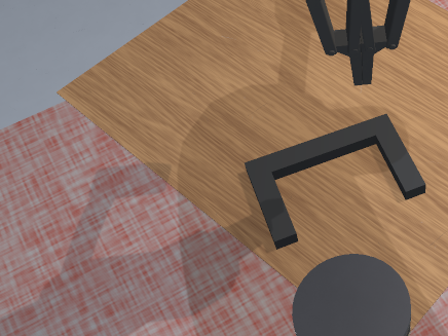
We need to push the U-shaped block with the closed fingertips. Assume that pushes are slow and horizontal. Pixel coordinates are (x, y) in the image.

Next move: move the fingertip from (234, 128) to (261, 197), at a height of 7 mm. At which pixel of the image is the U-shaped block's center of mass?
(329, 167)

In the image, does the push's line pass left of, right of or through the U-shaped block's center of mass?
Left of it

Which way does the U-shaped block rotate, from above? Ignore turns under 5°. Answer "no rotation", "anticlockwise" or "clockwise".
anticlockwise
